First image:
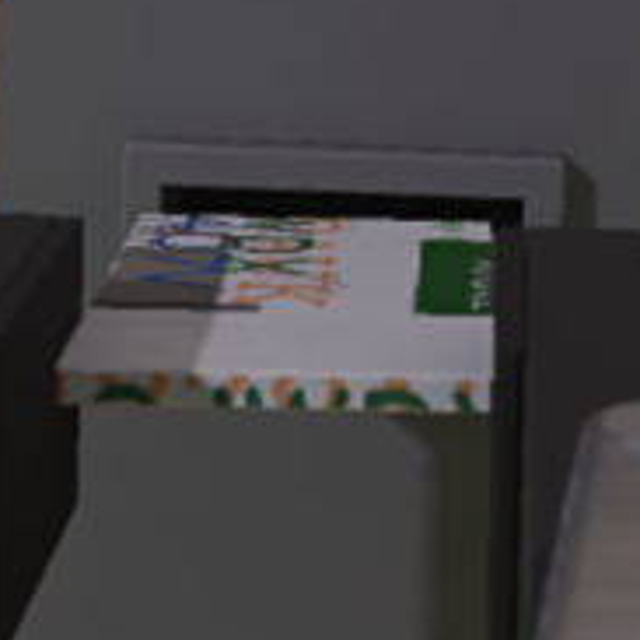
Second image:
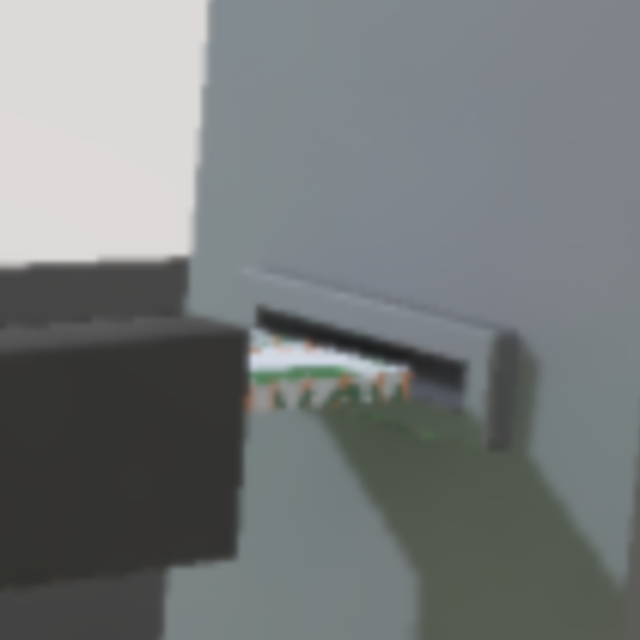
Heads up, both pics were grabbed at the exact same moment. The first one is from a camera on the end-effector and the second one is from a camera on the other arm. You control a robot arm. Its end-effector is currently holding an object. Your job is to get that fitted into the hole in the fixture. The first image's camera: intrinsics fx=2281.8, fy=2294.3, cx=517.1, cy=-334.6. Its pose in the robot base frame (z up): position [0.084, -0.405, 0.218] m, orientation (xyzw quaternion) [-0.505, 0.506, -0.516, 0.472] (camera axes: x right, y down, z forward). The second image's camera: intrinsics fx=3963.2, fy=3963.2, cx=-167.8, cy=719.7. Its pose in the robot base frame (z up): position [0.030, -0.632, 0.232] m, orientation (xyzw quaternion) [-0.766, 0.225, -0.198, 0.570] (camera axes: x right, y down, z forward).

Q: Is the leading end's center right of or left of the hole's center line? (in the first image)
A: Left
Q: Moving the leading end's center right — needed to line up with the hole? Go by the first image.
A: Yes
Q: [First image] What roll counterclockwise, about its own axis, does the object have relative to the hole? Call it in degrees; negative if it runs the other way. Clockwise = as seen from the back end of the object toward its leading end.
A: 1
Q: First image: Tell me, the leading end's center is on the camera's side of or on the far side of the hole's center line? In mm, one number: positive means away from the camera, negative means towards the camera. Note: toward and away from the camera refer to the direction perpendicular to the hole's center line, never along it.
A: 0.5
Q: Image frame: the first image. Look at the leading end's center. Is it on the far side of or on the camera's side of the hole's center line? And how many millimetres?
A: Far side, 0.5 mm
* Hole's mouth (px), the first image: (343, 219)
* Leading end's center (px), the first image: (315, 233)
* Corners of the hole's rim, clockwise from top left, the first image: (162, 186), (525, 200), (523, 252), (160, 237)
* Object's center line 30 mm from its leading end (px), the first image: (277, 379)
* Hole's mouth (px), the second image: (356, 357)
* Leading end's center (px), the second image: (310, 358)
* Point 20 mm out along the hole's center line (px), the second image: (156, 373)
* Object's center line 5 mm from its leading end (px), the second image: (261, 362)
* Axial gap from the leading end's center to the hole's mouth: 3.3 mm
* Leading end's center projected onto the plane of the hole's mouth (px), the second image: (342, 355)
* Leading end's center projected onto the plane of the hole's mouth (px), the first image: (319, 220)
